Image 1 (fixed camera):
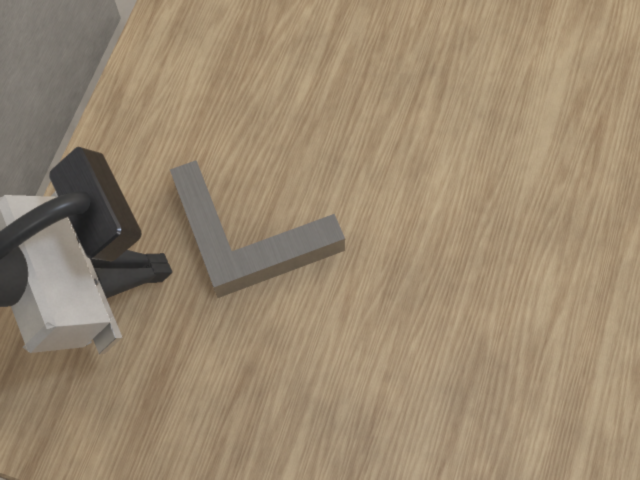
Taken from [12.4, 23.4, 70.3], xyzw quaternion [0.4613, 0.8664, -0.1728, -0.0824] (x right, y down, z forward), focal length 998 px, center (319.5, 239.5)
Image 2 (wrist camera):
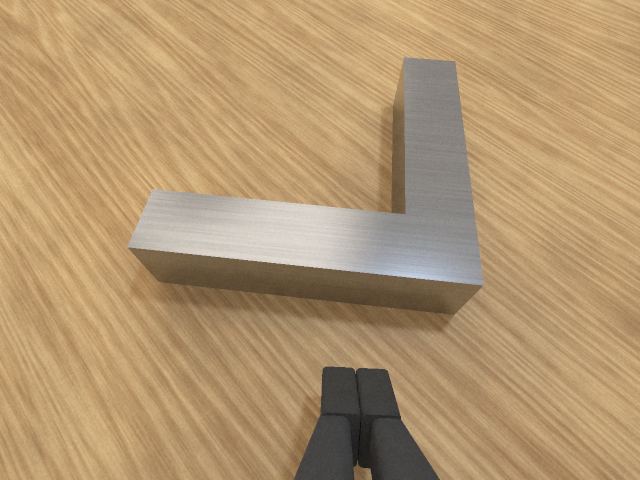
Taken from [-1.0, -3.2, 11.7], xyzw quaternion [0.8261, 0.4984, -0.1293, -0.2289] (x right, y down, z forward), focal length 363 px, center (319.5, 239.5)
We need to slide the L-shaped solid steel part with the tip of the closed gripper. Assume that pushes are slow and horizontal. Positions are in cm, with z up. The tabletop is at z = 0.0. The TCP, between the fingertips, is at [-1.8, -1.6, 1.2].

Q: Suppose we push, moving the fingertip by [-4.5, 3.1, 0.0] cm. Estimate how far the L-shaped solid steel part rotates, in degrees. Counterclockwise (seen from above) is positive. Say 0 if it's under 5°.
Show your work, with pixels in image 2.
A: The push goes from [353, 391] to [365, 223].
In image 2, it goes mostly up.
The center of mass is at [364, 203].
The push's line passes through the center of mass.
Pushing up, through the center of mass, slides it with almost no turn.
Answer: 0
